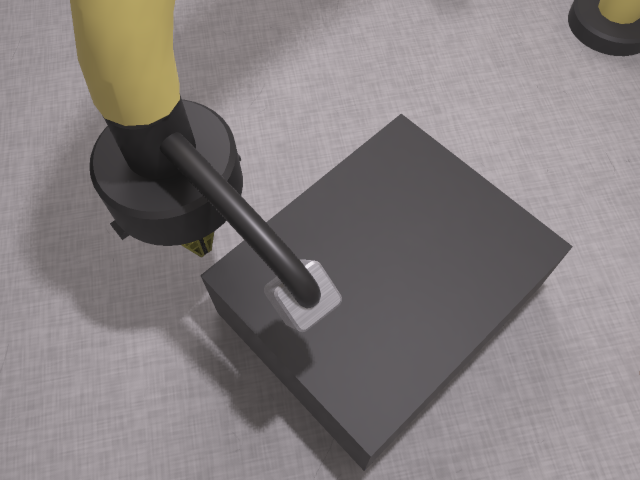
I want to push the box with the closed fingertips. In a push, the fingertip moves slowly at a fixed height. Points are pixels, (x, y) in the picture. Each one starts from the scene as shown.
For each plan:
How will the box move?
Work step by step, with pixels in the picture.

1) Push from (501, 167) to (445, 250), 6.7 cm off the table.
Center of mass: (383, 281)
Looking along the push, its line passes 2.8 cm left of the center of mass.
Pushing on the left turns it clockwise.
Answer: It slides, and turns clockwise by about 10° (seen from above).

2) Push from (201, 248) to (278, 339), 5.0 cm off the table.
Center of mass: (383, 281)
Looking along the push, its line passes 9.1 cm right of the center of mass.
Pushing on the right turns it counterclockwise.
Answer: It slides, and turns counterclockwise by about 25° (seen from above).

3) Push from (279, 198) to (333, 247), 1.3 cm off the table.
Center of mass: (383, 281)
Looking along the push, its line passes 0.1 cm left of the center of mass.
That leaves almost no lever to turn it.
Answer: It slides along with almost no turn.

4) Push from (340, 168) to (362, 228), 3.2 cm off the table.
Center of mass: (383, 281)
Looking along the push, its line passes 0.1 cm right of the center of mass.
That leaves almost no lever to turn it.
Answer: It slides along with almost no turn.

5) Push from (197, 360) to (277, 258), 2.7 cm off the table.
Center of mass: (383, 281)
Looking along the push, its line passes 8.2 cm left of the center of mass.
Pushing on the left turns it clockwise.
Answer: It slides, and turns clockwise by about 25° (seen from above).
